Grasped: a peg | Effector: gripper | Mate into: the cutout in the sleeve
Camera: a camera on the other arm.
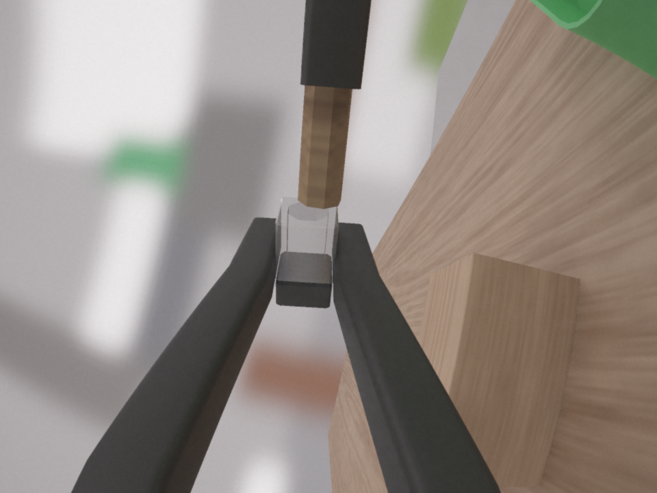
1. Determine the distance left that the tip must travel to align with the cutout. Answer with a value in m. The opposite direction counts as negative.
0.0023
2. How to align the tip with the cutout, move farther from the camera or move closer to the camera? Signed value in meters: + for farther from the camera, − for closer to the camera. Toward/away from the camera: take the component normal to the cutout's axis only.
0.0032
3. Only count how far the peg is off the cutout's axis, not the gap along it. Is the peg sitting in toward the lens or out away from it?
in
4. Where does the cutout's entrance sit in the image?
[308, 210]
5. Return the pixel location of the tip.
[319, 200]
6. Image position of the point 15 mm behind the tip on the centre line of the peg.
[325, 129]
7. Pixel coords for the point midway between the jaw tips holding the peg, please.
[330, 78]
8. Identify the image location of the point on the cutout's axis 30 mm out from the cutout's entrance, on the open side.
[317, 73]
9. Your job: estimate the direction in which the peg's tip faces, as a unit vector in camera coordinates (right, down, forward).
[-0.08, 0.86, 0.50]
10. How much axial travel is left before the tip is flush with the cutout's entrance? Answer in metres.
0.0043 m
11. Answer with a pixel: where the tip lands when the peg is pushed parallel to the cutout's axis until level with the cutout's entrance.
[318, 218]
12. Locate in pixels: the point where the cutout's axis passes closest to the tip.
[309, 193]
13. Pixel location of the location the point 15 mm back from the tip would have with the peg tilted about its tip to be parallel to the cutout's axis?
[324, 130]
